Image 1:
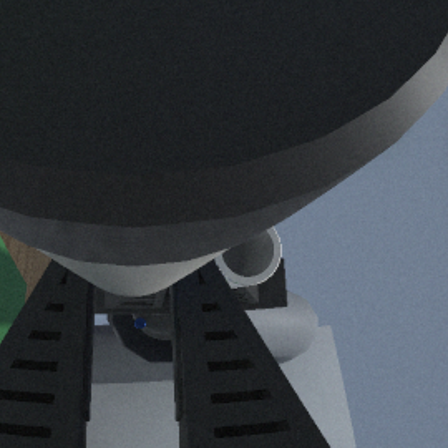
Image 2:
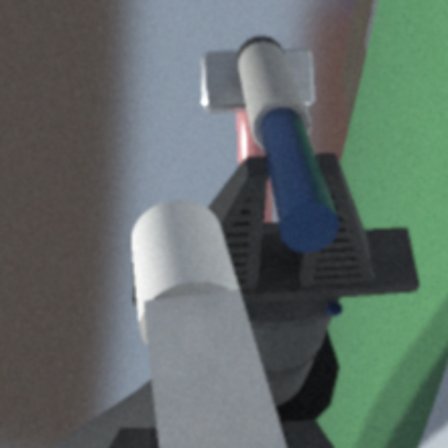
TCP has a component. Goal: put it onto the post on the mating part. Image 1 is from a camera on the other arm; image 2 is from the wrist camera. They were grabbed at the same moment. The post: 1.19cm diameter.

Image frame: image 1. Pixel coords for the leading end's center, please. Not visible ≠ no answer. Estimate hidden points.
(248, 249)
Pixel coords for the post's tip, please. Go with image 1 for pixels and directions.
(132, 263)
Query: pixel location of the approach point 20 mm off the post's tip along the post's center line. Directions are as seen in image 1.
(132, 270)
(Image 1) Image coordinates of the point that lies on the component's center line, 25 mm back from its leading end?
(217, 259)
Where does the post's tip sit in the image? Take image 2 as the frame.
(309, 228)
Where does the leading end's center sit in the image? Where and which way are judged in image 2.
(176, 237)
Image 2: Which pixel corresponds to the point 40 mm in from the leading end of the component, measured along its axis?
(207, 396)
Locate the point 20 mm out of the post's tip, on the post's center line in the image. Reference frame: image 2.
(327, 292)
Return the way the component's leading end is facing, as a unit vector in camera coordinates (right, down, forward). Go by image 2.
[-0.14, -0.49, 0.86]
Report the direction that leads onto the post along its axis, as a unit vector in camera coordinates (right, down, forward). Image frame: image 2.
[-0.01, -0.50, 0.87]
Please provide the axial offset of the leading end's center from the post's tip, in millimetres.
6 mm
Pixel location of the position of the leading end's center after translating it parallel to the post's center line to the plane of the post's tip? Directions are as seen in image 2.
(177, 221)
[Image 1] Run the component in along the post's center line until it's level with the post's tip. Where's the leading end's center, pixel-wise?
(253, 246)
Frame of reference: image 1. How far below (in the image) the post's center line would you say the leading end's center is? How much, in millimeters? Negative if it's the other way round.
-3
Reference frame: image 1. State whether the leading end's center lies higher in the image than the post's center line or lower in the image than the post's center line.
higher
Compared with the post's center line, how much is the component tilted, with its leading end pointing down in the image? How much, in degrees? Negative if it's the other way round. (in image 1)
0.3
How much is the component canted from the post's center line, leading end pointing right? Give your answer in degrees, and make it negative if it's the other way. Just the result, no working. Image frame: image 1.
7.4
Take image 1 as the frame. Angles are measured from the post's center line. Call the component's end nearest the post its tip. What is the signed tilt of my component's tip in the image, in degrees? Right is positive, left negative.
7.4°
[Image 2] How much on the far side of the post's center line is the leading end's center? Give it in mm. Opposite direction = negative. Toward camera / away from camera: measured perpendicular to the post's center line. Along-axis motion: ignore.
-6
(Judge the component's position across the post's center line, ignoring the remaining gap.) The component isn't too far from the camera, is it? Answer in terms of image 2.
No, it isn't.
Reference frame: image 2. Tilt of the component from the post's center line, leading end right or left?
left
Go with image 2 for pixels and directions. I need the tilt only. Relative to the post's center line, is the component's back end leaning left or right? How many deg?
right, 7.4°
